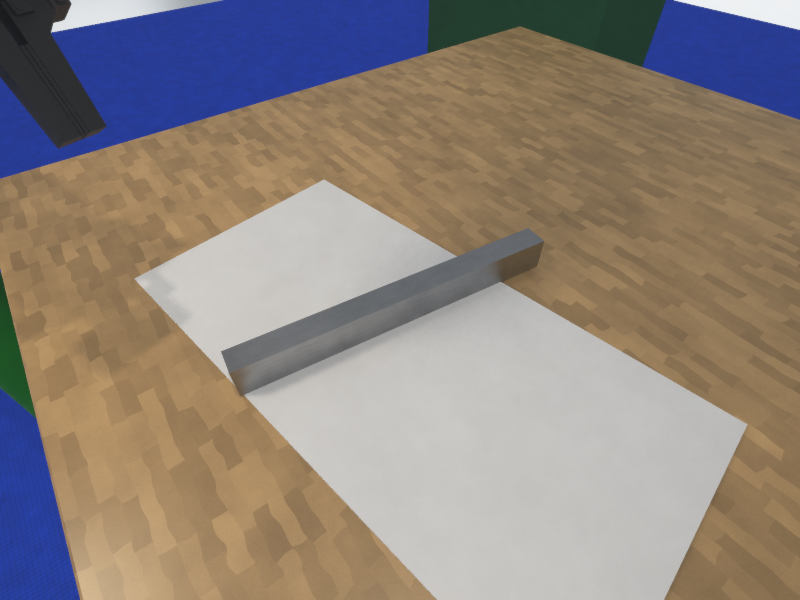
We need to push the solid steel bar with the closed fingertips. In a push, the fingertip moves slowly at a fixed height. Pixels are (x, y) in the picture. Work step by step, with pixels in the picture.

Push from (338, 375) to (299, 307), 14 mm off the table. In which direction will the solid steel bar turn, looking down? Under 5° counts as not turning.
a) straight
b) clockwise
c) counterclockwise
Center of mass: (400, 302)
Looking along the push, its line passes 67 mm left of the center of mass.
Pushing on the left turns it clockwise.
Answer: b
